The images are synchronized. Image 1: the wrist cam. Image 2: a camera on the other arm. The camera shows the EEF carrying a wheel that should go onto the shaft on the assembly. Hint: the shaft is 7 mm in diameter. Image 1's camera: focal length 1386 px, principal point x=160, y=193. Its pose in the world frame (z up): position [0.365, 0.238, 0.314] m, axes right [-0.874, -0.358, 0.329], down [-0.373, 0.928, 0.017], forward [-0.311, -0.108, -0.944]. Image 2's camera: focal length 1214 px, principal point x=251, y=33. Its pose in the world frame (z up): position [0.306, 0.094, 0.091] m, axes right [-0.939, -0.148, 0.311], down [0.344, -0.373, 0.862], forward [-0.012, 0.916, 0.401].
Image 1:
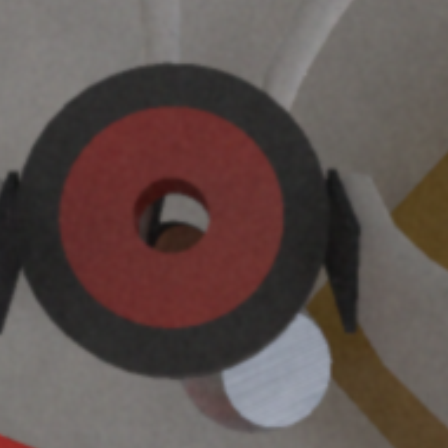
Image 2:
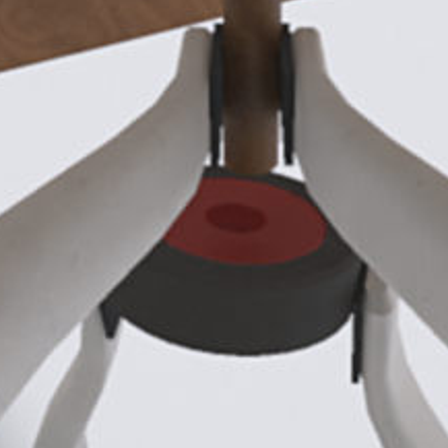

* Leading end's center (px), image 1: x=174, y=230
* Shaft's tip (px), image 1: x=183, y=255
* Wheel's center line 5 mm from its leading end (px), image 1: x=172, y=222
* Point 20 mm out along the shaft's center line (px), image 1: x=192, y=244
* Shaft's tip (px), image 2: x=250, y=161
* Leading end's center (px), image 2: x=236, y=217
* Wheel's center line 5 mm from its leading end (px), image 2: x=232, y=253
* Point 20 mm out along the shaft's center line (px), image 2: x=249, y=296
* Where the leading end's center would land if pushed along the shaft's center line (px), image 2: x=236, y=169
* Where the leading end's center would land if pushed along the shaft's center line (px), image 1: x=172, y=234

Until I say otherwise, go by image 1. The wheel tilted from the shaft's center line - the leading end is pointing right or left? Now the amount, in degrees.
4° right

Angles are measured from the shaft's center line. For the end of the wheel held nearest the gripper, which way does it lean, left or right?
left

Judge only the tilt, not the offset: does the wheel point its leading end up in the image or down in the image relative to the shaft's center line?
Down

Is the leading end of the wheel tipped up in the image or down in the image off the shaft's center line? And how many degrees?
5° down

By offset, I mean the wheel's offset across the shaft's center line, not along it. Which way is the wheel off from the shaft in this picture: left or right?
left

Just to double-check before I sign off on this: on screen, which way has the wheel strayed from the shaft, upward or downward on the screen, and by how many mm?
Upward, 2.4 mm

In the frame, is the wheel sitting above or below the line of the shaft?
Above
